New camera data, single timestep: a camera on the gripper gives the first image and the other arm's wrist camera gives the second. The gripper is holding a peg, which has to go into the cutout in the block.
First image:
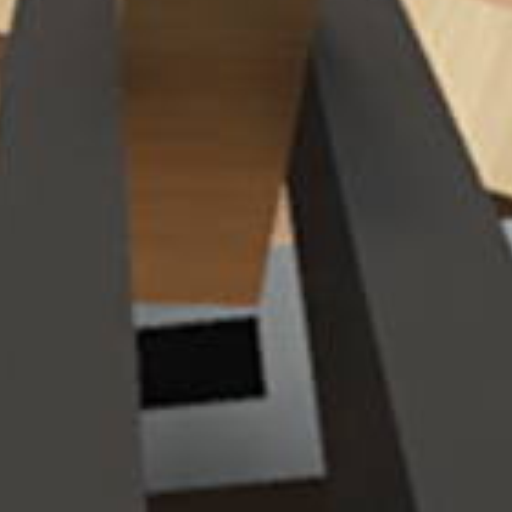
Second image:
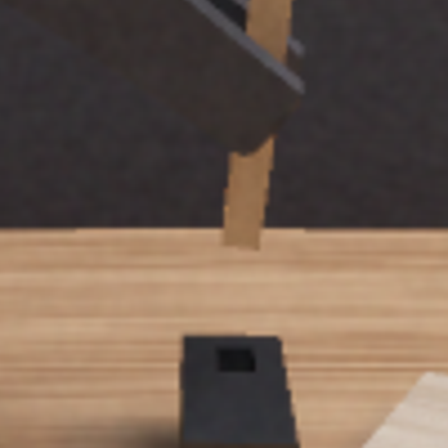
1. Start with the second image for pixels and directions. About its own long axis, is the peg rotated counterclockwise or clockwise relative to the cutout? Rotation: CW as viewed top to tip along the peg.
clockwise
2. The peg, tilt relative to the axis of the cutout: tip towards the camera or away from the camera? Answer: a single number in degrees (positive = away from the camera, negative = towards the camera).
9
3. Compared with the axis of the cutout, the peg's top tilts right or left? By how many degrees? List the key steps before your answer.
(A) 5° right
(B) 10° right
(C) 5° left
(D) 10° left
Tip at (241, 233)
30 mm back along its center line: (259, 94)
If it were straight, that would be at (245, 85)
The difference has a component of 13.7 px right
At about 5.25 px/mm, that's 13.7 / 5.25 = 2.6 mm
Its top leans asin(2.6 / 30) = 5° that way, so its tip points left
So: A
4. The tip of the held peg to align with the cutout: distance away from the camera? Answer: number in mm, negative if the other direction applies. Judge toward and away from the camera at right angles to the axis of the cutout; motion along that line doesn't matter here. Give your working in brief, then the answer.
The second image: tip at (241, 233), cutout at (235, 359)
The first image: tip at (179, 262), cutout at (191, 363)
Let g be the gap along the axis, d the offset away from the second image's camera, and s the offset to the right in the second image
s ≈ 0.0 mm
In the second image it looks 25.1 mm out along the axis: 0.92 g + 0.4 d = 25.1
In the first image it looks 1.6 mm across the axis (right is positive): -0.96 d + 0.26 s = 1.6
Solving: g = 28.0 mm, d = -1.7 mm
So: 1.7
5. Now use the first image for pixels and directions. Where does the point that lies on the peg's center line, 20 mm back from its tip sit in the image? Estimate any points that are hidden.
(193, 152)
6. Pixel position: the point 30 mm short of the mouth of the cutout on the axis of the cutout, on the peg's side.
(156, 255)
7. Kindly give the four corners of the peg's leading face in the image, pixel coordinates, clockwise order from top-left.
(101, 218), (255, 221), (259, 307), (101, 303)
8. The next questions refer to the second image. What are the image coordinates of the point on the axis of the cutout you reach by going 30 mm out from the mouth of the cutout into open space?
(241, 221)
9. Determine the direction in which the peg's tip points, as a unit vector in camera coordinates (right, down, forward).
[-0.02, 0.79, 0.62]
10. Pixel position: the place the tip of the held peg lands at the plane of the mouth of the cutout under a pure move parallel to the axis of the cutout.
(235, 362)
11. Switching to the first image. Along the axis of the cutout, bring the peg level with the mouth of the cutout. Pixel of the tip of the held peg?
(209, 362)
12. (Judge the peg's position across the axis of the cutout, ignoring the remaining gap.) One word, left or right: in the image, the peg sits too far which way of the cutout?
right
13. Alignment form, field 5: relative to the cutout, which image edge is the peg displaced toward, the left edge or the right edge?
Right edge
